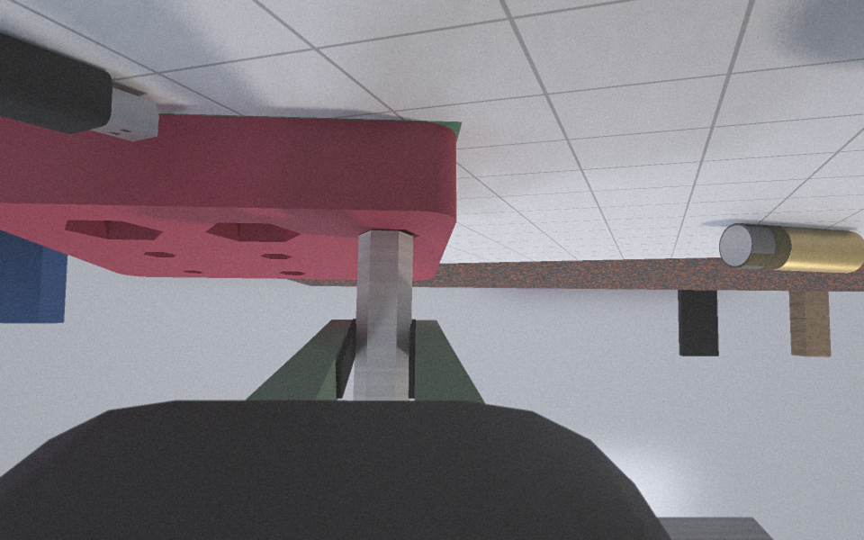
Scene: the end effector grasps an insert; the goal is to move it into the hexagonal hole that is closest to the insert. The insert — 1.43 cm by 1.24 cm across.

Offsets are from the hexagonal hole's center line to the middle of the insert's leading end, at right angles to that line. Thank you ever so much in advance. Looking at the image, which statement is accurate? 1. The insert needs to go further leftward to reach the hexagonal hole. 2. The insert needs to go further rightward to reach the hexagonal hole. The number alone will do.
2

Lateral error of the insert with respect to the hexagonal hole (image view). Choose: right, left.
Left
